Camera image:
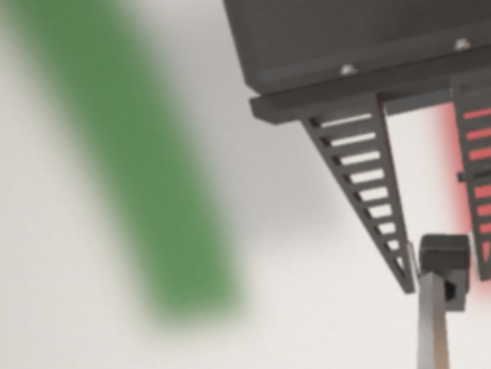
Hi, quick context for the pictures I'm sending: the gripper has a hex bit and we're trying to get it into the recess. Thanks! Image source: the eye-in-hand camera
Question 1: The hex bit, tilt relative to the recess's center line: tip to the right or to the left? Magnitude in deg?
left, 3°
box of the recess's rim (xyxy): [430, 280, 455, 303]
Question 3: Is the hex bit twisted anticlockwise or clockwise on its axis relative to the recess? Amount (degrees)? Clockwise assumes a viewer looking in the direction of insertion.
clockwise, 5°
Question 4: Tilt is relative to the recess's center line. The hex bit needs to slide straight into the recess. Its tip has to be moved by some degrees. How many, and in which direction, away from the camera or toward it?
8 degrees, toward the camera.
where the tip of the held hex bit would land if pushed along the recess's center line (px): [431, 279]
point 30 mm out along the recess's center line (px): [439, 346]
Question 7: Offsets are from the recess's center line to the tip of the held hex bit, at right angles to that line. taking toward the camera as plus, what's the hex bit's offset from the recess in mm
+4.6 mm
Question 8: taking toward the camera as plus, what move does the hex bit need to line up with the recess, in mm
-4.6 mm
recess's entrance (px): [443, 291]
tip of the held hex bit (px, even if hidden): [430, 284]
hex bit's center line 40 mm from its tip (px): [432, 347]
